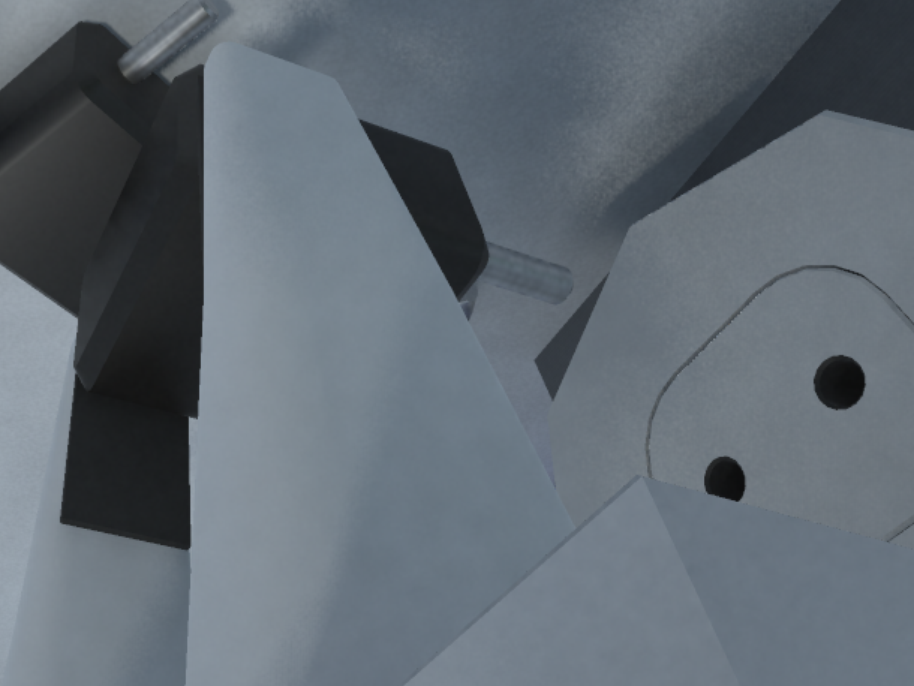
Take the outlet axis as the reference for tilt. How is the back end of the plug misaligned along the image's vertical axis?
Tilted up
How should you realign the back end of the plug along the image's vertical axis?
Tilt it down
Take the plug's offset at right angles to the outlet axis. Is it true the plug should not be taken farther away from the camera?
Yes
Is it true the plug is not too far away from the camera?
No
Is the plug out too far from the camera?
Yes
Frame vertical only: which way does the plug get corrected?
Toward the bottom
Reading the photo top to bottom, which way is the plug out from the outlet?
Toward the top
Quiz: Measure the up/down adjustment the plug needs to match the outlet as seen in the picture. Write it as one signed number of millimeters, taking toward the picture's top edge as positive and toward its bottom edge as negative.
-3.1 mm
